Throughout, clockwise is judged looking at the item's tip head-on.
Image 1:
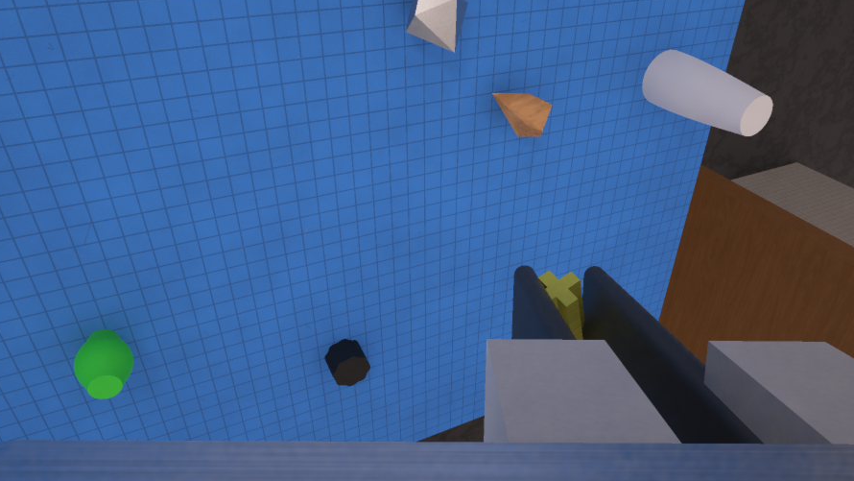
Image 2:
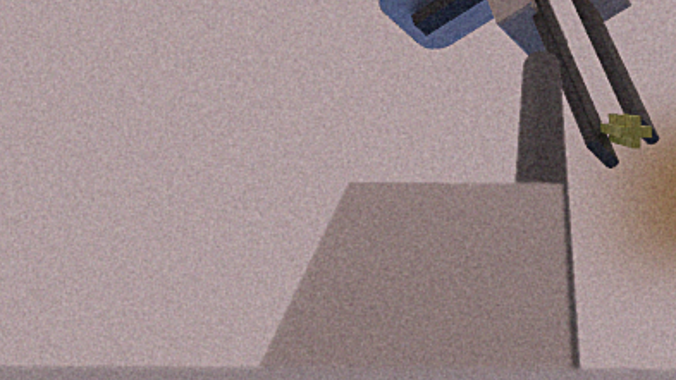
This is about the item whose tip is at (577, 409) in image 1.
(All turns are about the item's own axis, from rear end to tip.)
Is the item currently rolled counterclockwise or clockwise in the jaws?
Clockwise
